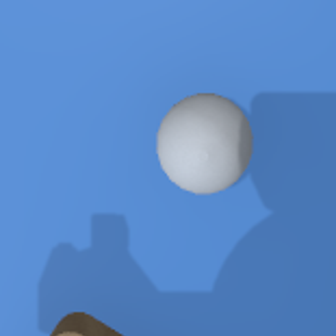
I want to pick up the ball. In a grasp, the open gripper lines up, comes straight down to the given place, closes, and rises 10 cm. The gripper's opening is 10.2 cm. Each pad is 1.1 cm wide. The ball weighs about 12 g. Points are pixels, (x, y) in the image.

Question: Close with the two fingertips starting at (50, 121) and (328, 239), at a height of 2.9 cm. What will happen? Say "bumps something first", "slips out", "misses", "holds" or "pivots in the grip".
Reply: slips out
